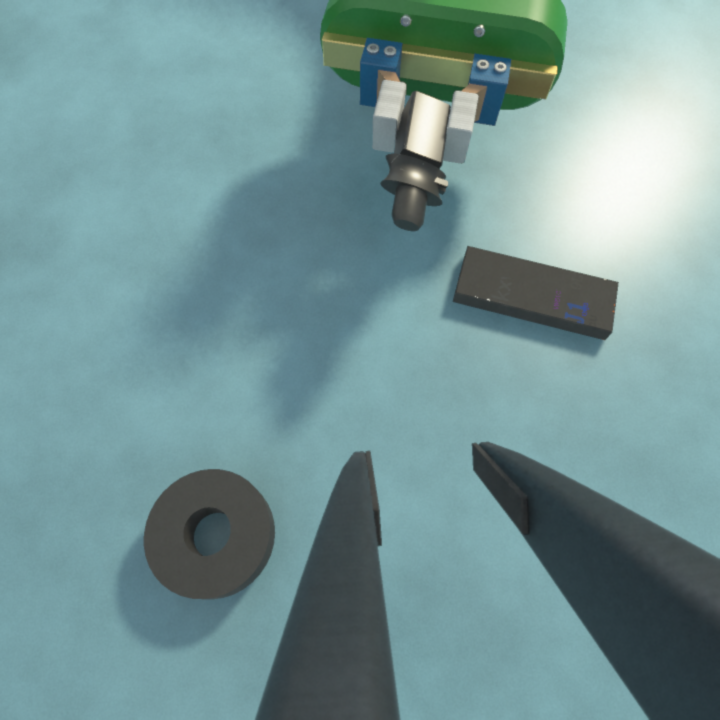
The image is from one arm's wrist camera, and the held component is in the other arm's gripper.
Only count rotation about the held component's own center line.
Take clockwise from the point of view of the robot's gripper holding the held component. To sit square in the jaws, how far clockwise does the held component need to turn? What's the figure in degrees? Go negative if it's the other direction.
+18

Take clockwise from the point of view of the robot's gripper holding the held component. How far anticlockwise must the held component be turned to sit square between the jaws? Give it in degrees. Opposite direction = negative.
-18

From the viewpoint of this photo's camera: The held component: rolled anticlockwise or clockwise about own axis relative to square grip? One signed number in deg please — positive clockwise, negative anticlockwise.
+18
